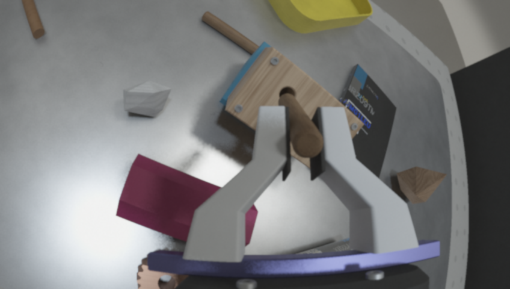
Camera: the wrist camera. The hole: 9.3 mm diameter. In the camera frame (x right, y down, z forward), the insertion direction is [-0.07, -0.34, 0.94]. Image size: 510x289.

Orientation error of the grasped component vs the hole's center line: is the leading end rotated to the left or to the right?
Right
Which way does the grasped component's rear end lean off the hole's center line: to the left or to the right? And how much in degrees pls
4° left
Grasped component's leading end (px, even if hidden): (287, 102)
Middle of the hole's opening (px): (287, 95)
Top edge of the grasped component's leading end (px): (287, 95)
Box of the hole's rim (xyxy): [279, 87, 295, 103]
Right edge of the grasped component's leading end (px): (293, 102)
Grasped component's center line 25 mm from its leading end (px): (293, 115)
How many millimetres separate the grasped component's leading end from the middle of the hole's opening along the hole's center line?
Unclear from nearly end-on: about 14 to 29 mm. A side view would help.
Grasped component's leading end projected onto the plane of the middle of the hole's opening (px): (280, 95)
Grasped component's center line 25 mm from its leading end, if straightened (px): (298, 115)
